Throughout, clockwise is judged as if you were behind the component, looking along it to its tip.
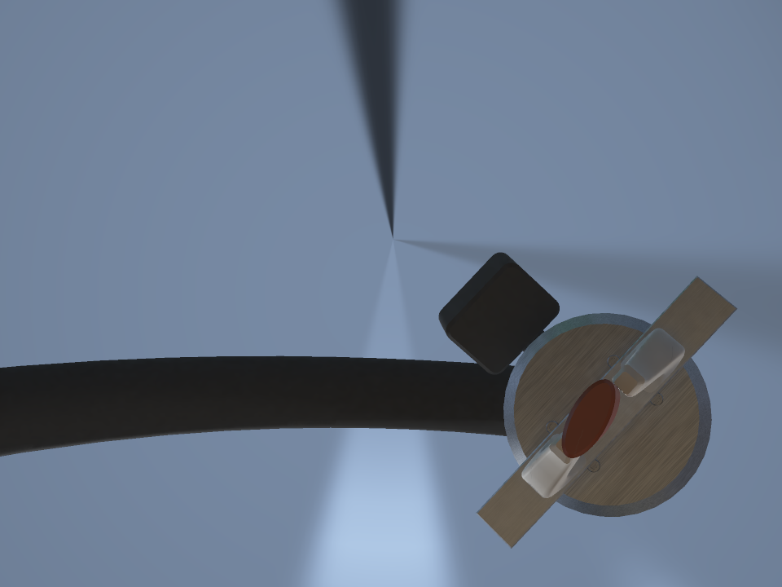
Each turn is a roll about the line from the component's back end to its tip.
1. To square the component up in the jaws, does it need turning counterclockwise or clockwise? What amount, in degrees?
Counterclockwise, 14°
